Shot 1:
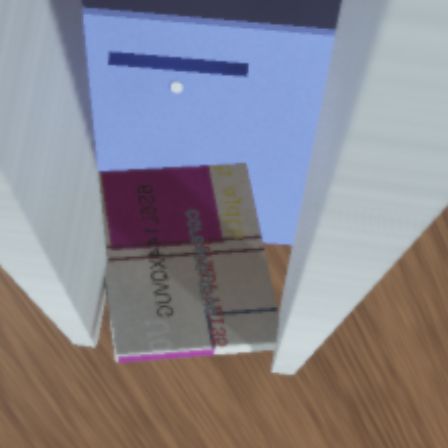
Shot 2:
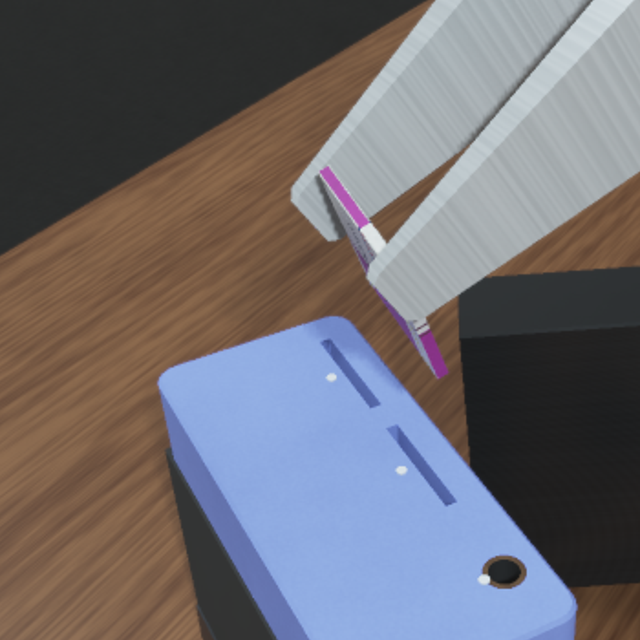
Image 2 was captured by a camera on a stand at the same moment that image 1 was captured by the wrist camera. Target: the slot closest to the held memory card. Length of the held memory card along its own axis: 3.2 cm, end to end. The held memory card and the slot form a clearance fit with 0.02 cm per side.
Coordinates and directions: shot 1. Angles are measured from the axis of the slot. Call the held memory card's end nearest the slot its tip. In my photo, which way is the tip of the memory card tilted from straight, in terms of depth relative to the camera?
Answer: Toward the camera
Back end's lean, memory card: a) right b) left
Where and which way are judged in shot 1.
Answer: a
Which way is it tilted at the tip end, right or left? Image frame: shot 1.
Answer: left
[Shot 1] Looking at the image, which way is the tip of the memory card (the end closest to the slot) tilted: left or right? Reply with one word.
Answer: left
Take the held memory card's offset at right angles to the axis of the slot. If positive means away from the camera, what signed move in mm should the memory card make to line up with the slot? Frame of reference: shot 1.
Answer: -1.3 mm
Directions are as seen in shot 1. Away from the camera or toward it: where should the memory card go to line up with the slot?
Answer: Toward it
